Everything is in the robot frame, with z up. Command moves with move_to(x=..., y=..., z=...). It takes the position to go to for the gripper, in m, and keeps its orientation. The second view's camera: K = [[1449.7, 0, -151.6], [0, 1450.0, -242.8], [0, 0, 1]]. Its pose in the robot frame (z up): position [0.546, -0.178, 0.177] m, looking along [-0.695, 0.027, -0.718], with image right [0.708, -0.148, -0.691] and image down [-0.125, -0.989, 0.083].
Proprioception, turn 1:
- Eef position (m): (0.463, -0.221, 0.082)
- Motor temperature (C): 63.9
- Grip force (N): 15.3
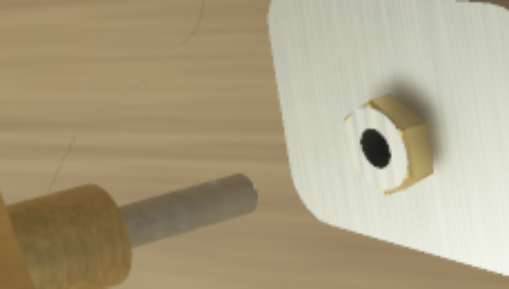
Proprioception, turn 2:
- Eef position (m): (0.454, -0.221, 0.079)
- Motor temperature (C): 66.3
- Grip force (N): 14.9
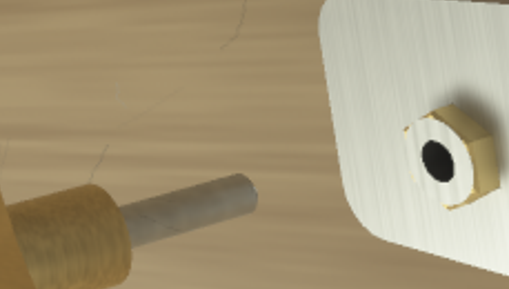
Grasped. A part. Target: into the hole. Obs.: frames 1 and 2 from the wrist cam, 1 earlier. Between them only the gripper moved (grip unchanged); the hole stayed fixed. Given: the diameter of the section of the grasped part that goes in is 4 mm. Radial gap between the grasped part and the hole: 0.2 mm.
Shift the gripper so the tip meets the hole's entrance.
move_to(x=0.465, y=-0.222, z=0.060)
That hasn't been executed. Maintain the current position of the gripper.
move_to(x=0.454, y=-0.221, z=0.079)
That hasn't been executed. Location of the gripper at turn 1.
(0.463, -0.221, 0.082)
